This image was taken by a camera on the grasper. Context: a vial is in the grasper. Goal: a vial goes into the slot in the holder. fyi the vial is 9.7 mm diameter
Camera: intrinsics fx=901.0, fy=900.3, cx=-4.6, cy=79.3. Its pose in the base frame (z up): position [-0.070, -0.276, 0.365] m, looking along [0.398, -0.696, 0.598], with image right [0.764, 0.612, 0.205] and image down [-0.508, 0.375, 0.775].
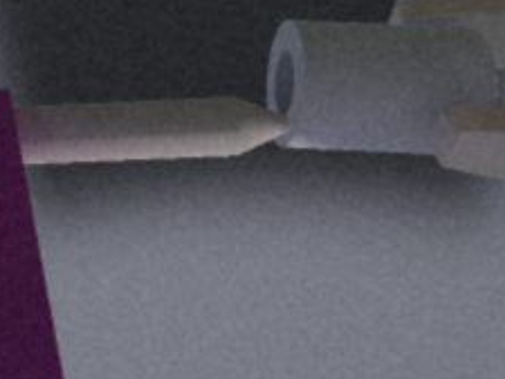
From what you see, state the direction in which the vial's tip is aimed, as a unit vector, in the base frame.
[0.77, 0.62, 0.14]

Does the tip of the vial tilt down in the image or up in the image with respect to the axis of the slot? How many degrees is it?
up, 5°

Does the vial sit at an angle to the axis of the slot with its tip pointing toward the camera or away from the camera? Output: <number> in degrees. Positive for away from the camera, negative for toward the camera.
-1

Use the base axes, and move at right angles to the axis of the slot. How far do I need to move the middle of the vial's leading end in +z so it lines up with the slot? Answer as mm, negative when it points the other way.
2.0

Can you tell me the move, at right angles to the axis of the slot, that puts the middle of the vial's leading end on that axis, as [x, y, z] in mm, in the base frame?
[8.6, -10.4, 2.0]

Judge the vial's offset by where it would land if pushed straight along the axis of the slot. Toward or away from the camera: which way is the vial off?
Toward the camera
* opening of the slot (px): (284, 83)
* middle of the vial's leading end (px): (288, 123)
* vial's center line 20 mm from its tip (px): (166, 128)
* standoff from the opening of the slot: 2.5 mm
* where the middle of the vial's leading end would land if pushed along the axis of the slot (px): (303, 124)
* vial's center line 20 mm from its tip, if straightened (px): (167, 117)
